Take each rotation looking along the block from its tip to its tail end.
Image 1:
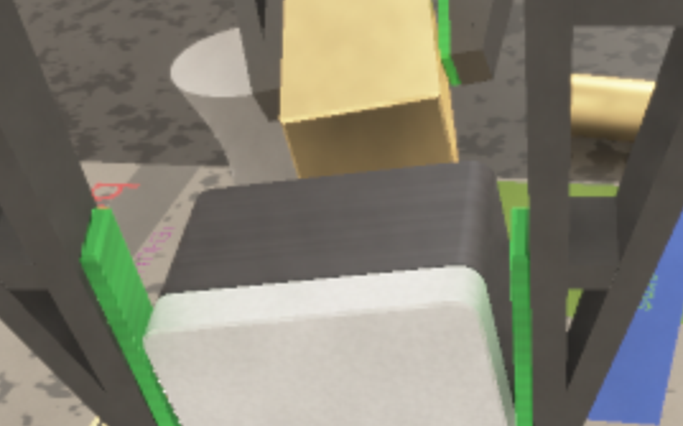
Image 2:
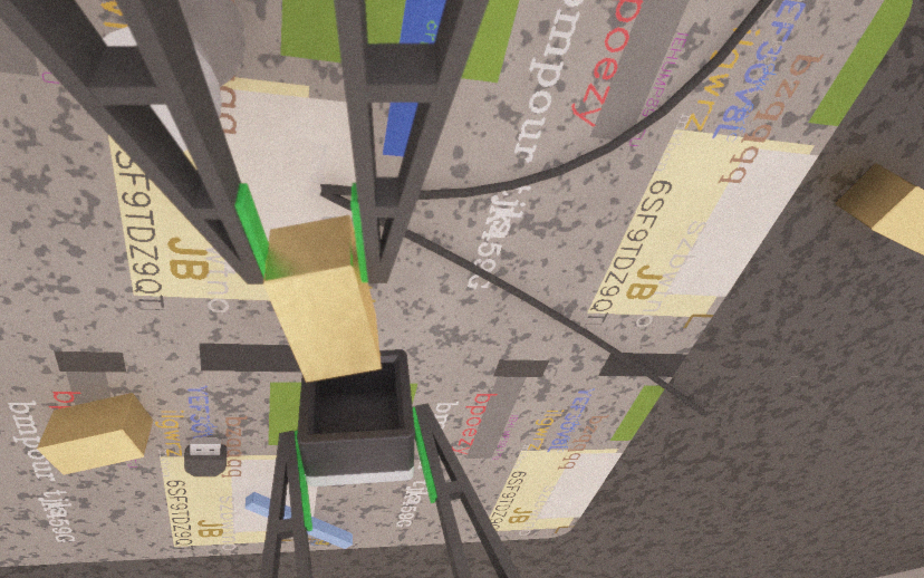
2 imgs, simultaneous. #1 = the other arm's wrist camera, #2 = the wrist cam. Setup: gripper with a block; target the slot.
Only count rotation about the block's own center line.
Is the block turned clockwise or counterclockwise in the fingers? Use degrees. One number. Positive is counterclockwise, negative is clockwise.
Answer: -6.0
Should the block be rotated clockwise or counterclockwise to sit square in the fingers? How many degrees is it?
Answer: Counterclockwise, 6.0 degrees
